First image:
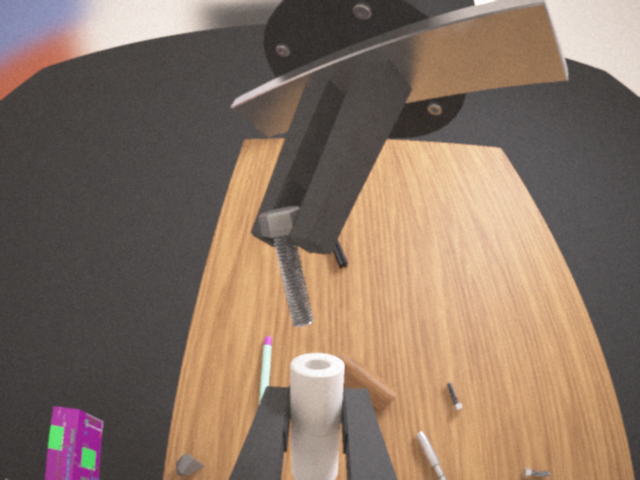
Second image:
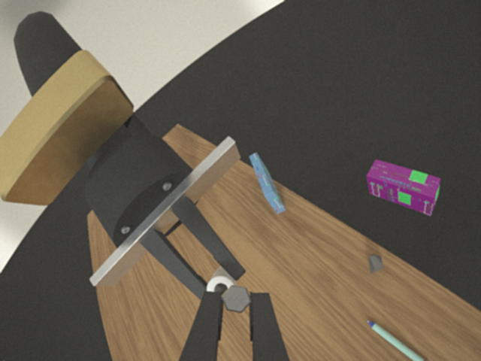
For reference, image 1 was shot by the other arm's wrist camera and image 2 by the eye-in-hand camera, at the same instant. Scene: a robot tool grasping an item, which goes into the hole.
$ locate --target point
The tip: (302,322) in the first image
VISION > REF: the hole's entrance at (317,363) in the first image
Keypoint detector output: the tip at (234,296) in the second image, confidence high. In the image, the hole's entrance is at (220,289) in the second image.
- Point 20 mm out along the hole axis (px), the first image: (319,290)
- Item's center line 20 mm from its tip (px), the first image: (287,251)
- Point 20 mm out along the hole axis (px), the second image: (217,300)
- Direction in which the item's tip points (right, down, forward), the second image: [-0.05, 0.41, 0.91]
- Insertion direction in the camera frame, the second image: [0.00, 0.18, 0.98]
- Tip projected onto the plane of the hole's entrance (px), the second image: (234,291)
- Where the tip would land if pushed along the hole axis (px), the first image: (302,354)
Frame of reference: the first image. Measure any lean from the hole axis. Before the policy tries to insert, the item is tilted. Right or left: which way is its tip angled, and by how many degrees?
Right, 11.9 degrees
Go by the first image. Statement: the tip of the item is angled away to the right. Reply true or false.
true
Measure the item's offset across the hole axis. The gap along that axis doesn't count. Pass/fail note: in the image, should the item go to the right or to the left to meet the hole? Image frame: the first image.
To the right
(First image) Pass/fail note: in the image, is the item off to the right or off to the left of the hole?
Off to the left
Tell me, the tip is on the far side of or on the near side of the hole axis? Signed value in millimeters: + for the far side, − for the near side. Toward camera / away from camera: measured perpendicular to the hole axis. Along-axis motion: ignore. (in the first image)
5.6
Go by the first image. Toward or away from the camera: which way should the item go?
Toward the camera
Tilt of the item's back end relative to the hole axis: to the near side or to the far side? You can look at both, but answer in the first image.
Near side
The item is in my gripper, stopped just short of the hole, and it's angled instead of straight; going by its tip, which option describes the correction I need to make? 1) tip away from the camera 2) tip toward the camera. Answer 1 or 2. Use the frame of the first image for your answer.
2
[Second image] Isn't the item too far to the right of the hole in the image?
Yes
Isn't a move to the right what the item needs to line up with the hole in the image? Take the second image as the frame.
No
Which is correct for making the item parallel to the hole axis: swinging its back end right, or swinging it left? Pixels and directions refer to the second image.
Left
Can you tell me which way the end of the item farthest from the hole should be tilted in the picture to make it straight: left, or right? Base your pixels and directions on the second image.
Left
